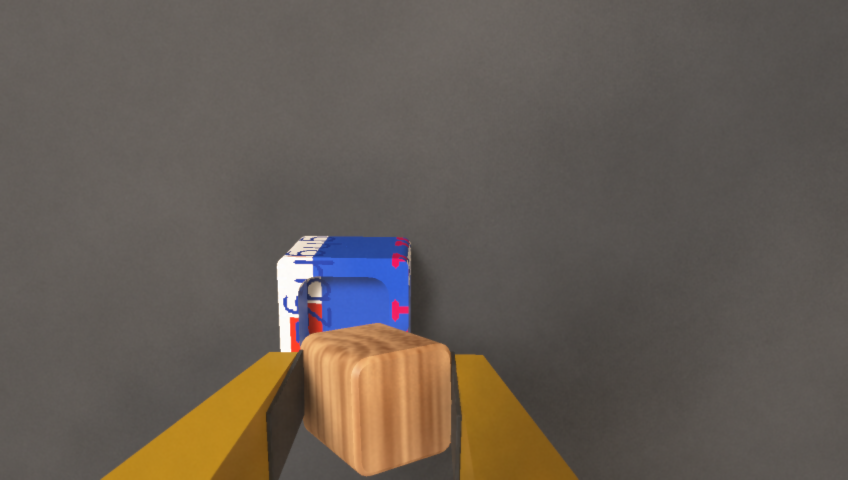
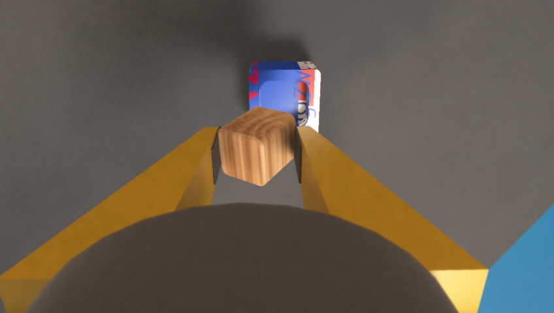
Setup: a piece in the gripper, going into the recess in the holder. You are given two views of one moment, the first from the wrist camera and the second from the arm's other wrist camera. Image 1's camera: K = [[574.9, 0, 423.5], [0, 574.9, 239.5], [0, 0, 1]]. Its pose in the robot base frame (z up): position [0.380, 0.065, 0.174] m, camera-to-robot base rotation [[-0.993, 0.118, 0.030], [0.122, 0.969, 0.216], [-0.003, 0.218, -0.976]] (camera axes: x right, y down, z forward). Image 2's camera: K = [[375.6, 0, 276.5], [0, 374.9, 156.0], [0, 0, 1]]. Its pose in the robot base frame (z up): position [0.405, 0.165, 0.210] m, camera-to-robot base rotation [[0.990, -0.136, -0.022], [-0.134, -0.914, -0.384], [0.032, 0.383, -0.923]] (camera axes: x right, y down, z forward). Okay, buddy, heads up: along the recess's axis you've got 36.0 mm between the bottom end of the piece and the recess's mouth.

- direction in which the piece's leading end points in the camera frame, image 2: [0.52, -0.46, 0.72]

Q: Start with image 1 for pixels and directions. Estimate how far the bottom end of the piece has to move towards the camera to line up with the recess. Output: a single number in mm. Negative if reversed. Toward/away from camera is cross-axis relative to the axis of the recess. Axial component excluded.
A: -3.2

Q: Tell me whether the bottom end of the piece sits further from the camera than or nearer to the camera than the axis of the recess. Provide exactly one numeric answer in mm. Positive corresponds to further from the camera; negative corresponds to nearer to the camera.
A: -3.2
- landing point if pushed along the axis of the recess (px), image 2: x=273, y=108

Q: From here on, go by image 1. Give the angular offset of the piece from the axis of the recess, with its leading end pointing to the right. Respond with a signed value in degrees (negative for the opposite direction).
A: -28

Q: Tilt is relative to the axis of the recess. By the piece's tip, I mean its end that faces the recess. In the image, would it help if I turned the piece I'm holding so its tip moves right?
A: Yes

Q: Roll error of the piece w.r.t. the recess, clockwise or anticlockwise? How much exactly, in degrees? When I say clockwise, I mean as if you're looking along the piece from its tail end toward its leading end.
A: 0°
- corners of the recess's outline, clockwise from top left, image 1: x=297, y=276, x=389, y=277, x=389, y=362, x=300, y=361

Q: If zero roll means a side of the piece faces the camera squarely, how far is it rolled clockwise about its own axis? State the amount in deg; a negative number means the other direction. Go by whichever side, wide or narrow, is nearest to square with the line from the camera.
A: -36
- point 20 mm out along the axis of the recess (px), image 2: x=286, y=116
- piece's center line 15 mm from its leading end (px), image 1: x=381, y=394
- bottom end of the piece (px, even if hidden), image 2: x=275, y=131
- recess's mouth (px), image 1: x=343, y=320
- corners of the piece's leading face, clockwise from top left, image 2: x=255, y=106, x=294, y=115, x=295, y=156, x=258, y=145
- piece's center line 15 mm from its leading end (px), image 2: x=254, y=147

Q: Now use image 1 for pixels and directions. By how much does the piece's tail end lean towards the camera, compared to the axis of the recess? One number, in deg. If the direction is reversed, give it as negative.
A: +21

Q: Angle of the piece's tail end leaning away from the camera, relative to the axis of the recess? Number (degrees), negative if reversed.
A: -21
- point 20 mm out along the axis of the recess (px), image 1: x=332, y=350
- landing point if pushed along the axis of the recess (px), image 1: x=364, y=315
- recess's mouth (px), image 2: x=284, y=105
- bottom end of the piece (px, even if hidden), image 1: x=346, y=375

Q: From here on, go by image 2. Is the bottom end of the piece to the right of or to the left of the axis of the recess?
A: left

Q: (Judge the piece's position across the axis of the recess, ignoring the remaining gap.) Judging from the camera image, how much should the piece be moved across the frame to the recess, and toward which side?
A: 5.7 mm toward the right
